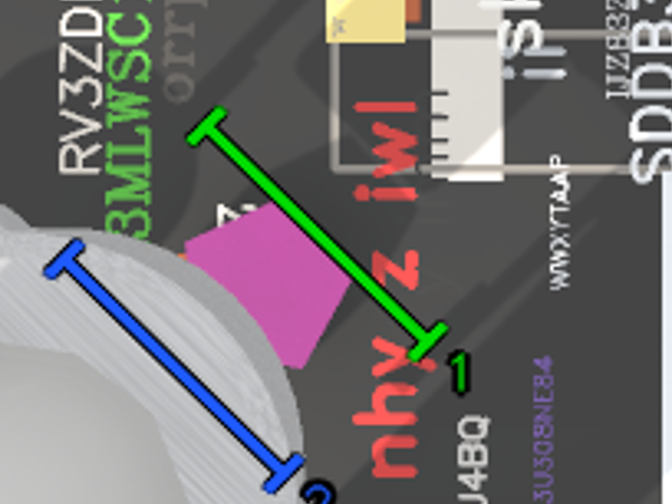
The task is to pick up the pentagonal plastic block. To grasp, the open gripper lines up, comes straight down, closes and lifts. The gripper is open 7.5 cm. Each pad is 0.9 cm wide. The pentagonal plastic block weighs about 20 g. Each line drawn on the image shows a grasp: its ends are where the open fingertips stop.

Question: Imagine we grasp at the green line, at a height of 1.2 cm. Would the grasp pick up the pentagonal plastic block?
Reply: Yes
